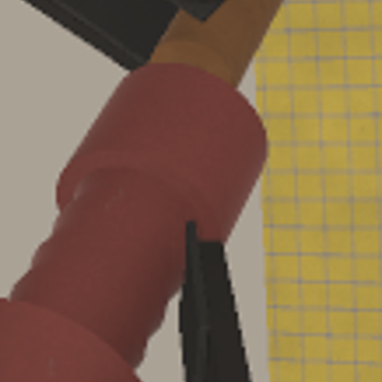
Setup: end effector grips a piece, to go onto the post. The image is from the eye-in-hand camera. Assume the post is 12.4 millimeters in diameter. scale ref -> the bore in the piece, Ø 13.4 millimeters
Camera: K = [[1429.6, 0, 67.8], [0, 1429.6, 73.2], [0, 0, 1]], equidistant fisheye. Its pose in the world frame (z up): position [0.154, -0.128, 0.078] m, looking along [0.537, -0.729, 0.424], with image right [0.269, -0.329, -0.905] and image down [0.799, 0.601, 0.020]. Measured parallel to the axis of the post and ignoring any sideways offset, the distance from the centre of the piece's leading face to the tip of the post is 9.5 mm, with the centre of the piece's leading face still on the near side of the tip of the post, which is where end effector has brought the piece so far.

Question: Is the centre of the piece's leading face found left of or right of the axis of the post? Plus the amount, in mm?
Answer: 3.1 mm right
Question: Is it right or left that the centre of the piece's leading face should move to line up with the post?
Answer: Left
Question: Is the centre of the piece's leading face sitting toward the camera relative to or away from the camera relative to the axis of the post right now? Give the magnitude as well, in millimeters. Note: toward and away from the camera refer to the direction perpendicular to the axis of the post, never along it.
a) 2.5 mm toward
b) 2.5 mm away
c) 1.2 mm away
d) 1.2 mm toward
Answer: a
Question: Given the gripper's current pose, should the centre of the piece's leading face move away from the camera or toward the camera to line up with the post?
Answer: Away
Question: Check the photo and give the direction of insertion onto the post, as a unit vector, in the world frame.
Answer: [0.00, -1.00, -0.09]
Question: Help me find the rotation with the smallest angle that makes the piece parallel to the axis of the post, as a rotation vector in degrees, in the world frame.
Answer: [0, 0, -1]
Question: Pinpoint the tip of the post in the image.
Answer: x=187, y=84
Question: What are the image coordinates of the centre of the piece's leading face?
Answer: x=189, y=129
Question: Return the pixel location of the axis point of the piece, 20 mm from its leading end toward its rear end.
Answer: x=130, y=233
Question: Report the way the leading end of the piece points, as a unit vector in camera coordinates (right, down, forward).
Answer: [0.41, -0.59, 0.70]
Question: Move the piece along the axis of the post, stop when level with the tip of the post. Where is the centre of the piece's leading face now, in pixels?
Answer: x=213, y=84
